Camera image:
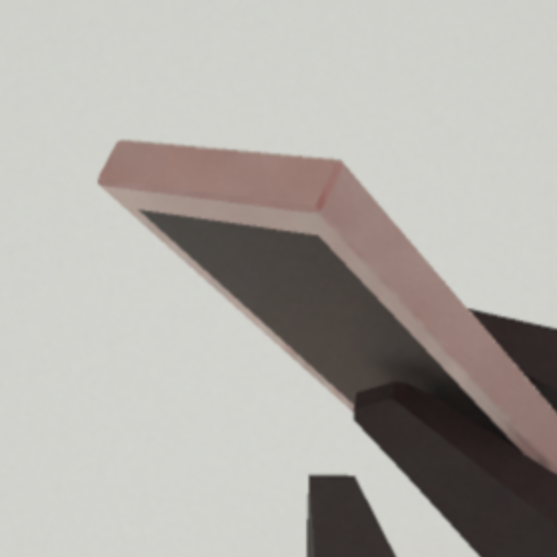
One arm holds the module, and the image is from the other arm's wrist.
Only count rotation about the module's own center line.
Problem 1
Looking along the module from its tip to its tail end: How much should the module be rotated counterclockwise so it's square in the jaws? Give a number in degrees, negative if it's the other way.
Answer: 18

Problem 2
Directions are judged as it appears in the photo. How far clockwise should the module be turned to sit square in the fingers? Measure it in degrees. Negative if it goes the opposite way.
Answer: -18

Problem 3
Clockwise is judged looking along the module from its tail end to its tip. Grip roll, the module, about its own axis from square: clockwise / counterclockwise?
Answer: counterclockwise

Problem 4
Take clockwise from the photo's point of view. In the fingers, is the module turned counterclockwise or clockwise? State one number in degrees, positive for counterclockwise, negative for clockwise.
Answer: -18
